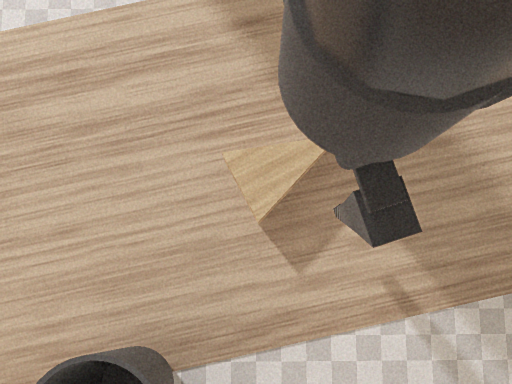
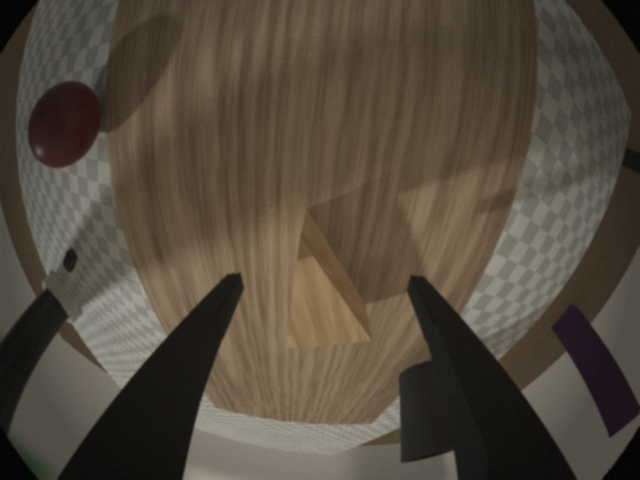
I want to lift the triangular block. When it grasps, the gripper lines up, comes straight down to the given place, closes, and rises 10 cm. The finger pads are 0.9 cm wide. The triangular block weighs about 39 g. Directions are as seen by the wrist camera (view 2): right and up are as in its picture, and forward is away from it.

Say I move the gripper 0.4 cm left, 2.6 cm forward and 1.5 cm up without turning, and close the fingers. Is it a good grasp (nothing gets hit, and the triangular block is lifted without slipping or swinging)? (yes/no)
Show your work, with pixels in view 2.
Open fingertips: [251, 244] and [384, 246]
Their height above the table: 1.0 cm
Way in: clear.
The fingers overlap it by 2.2 cm from their tips.
Width at the pads: 1.4 cm
Once gripped, the pads press on it about 20° from head-on.
Weight: about 39 g
Center of mass: [321, 299], 3.3 cm horizontally from the middle of where it's gripped
The pads can hold that.
Answer: yes

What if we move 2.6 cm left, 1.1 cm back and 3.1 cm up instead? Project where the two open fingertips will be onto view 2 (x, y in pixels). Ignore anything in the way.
[180, 209] and [353, 206]

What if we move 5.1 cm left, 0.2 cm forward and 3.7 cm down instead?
[166, 339] and [293, 359]

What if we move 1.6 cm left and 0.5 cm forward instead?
[215, 276] and [370, 281]

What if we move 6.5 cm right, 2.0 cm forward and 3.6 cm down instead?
[376, 336] and [482, 324]

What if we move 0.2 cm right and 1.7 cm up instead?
[246, 242] and [413, 244]

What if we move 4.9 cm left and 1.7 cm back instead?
[136, 279] and [290, 293]

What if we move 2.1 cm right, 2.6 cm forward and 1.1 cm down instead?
[296, 292] and [424, 290]
